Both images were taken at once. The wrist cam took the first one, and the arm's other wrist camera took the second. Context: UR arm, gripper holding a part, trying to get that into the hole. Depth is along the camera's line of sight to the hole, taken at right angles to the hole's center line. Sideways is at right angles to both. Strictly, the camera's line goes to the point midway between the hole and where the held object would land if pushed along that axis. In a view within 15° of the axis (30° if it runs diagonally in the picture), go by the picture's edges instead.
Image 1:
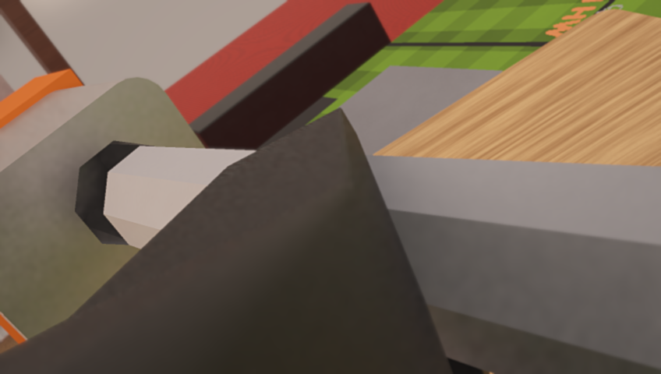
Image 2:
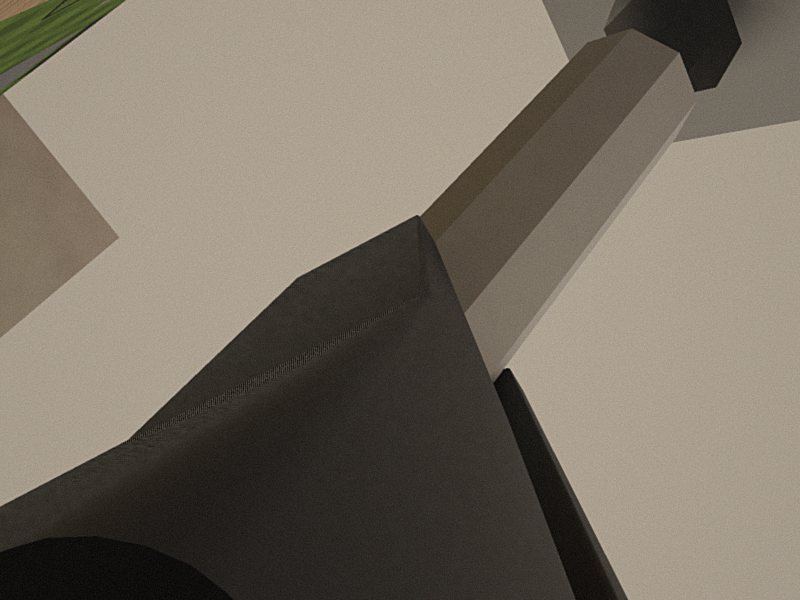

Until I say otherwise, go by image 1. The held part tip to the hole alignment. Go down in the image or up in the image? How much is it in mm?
0 mm
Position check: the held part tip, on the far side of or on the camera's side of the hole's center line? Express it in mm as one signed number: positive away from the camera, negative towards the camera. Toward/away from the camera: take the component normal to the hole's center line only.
-1
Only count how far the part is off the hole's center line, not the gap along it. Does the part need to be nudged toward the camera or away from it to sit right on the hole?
Away from it
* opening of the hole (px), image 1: (128, 193)
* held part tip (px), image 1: (153, 197)
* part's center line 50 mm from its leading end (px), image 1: (295, 223)
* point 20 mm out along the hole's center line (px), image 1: (166, 201)
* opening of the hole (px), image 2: (669, 35)
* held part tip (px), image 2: (631, 90)
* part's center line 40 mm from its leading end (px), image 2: (501, 245)
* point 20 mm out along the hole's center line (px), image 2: (616, 96)
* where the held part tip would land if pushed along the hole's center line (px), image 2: (673, 41)
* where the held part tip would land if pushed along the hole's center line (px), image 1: (124, 191)
